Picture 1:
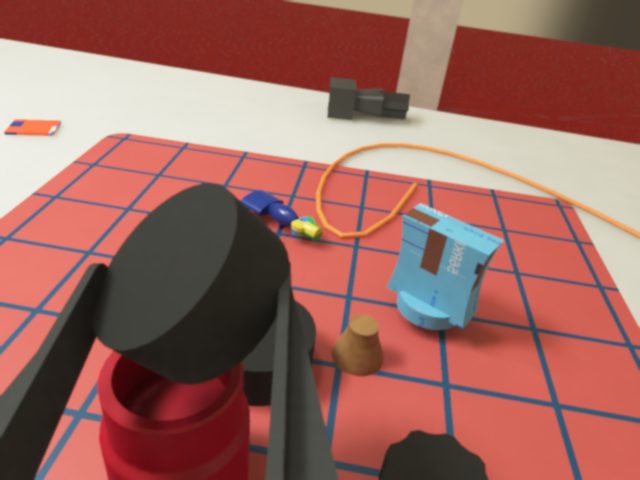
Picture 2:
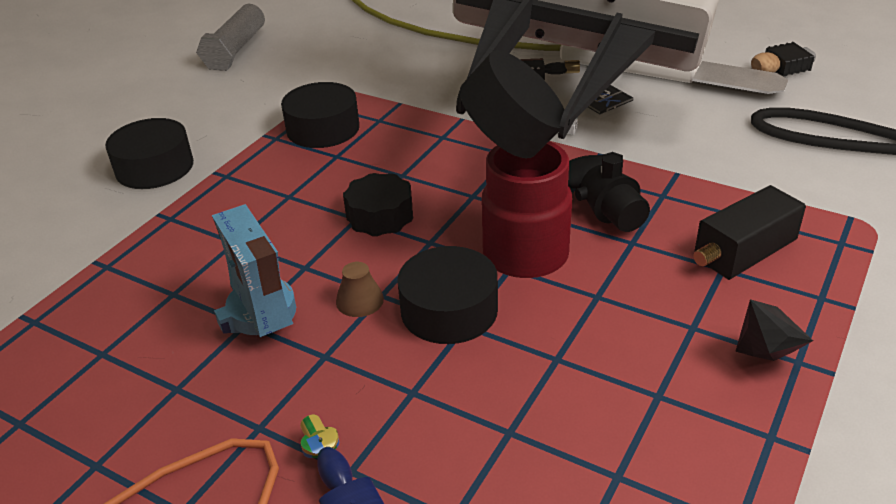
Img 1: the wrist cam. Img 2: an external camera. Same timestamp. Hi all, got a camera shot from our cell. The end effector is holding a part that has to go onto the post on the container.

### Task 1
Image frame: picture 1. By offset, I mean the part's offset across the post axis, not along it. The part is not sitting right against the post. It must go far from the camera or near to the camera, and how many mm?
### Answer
Near to the camera, by 2.8 mm.
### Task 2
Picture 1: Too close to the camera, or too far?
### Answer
Too far.
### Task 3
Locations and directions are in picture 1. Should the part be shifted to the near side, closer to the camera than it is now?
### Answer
Yes
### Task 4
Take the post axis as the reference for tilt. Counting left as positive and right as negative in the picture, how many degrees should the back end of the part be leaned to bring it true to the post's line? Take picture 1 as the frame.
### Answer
-40.7°
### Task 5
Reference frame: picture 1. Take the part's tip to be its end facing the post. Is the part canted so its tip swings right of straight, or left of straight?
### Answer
Right
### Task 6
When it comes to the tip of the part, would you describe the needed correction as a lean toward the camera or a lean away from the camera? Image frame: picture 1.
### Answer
Toward
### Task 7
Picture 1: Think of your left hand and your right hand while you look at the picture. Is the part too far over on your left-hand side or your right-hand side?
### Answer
It's too far over on the right-hand side.
